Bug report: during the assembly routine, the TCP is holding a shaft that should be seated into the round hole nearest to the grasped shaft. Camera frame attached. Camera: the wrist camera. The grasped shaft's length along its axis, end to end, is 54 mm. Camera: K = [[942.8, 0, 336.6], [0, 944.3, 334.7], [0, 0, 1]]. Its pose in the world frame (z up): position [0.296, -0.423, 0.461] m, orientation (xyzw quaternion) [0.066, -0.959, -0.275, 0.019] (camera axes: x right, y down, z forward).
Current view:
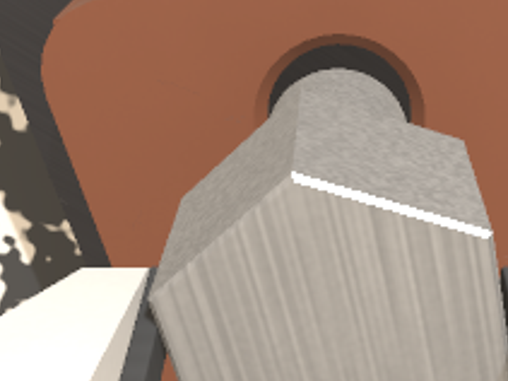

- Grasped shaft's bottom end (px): (337, 139)
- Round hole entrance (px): (339, 121)
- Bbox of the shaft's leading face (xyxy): [267, 69, 408, 204]
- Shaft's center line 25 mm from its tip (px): (337, 215)
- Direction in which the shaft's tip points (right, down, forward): [0.00, -0.53, 0.85]
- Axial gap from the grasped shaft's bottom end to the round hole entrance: 0.7 cm
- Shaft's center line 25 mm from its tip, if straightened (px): (337, 215)
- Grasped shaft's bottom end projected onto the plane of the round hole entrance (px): (337, 123)
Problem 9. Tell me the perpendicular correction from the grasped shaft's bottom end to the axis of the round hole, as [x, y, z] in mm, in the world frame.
[-0.2, -0.3, 0.0]
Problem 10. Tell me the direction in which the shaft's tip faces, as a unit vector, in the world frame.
[0.00, 0.00, -1.00]
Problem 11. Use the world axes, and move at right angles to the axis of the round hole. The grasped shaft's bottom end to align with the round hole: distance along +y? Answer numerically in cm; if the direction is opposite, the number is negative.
0.0
